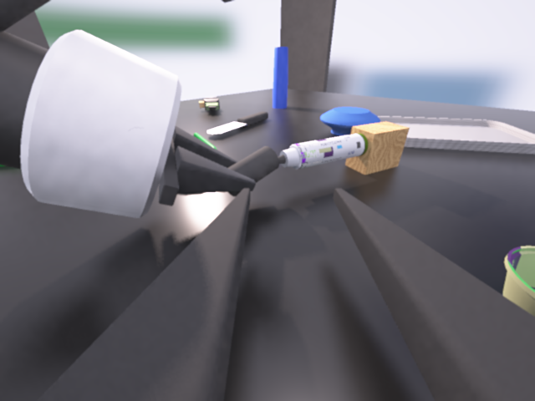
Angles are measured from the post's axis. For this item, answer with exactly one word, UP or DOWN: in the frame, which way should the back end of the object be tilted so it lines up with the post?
UP

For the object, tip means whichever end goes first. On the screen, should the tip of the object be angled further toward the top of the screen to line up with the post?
No

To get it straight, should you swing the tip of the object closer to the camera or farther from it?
closer

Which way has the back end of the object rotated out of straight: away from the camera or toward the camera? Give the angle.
Toward the camera, 9°

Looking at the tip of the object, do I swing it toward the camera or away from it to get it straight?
Toward

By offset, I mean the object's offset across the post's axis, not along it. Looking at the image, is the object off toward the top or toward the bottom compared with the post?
It's off toward the top of the image.

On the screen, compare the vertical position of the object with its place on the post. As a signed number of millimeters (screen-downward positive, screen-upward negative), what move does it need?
+3.0 mm

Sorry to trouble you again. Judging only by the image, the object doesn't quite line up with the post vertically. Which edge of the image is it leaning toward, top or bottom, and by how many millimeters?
Top, 3.0 mm
